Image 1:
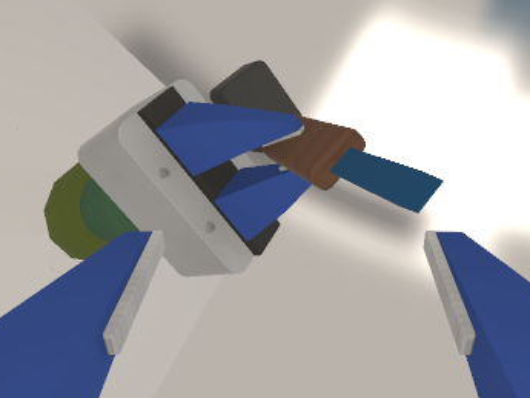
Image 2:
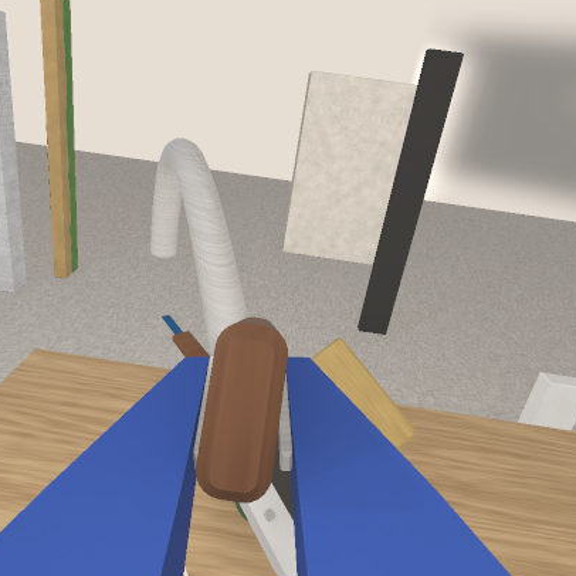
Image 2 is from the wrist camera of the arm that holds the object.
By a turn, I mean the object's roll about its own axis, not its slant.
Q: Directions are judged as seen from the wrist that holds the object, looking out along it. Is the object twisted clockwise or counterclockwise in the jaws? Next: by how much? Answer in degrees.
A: clockwise, 8 deg

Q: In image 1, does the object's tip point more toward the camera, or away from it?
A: toward
